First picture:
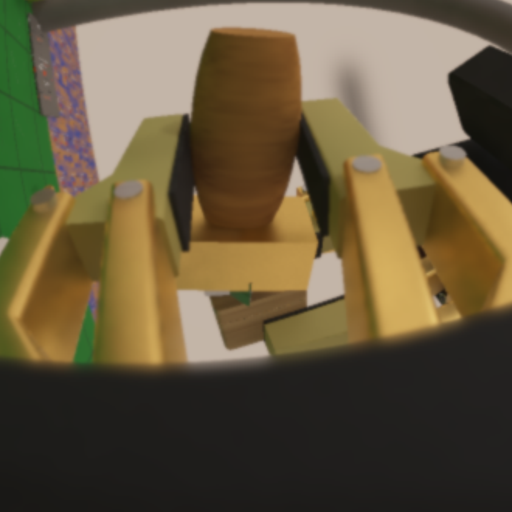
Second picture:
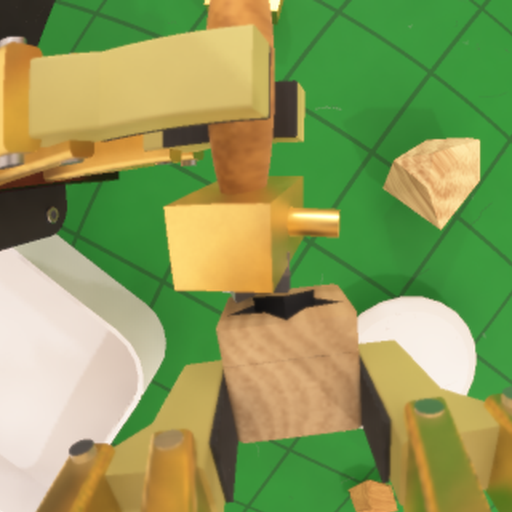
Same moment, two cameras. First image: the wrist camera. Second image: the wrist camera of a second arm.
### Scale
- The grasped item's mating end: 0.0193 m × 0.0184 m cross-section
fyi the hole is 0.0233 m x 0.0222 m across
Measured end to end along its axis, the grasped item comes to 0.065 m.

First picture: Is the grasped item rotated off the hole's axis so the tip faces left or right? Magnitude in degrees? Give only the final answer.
9.5 deg left
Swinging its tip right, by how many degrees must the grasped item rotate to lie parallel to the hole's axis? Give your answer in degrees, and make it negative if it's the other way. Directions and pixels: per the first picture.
9.5
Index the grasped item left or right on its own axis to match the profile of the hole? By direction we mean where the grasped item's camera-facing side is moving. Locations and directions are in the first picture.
Right
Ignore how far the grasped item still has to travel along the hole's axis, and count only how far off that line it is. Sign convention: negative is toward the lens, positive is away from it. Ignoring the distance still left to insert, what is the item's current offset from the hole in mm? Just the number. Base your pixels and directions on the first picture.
-8
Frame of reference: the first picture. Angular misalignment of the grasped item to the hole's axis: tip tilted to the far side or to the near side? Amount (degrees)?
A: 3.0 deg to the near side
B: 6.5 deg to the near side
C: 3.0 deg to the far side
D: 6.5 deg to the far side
B
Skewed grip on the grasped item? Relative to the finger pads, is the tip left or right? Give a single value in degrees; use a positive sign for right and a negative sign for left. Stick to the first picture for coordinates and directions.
-9.3
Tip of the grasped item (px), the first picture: [234, 281]
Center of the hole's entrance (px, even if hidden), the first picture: [249, 263]
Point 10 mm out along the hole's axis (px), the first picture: [245, 241]
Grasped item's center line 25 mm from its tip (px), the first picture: [239, 206]
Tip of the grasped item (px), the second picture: [249, 285]
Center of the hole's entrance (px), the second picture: [284, 303]
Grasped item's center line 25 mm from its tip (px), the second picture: [243, 170]
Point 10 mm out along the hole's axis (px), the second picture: [279, 256]
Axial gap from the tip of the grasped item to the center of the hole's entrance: 4 mm
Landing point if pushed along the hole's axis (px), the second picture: [251, 300]
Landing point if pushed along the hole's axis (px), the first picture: [236, 288]
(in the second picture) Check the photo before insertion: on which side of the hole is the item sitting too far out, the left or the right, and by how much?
The left, 7 mm
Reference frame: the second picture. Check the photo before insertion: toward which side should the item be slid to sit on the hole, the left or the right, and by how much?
The right, 7 mm
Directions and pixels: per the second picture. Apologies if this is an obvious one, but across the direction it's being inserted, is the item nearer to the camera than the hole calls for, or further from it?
further
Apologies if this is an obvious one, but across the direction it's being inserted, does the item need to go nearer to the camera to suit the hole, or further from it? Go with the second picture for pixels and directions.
nearer
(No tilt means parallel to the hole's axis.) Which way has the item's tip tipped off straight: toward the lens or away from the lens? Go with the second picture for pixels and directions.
Away from the lens, by 10.7°.
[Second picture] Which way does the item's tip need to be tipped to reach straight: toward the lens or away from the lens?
Toward the lens, by 10.7°.
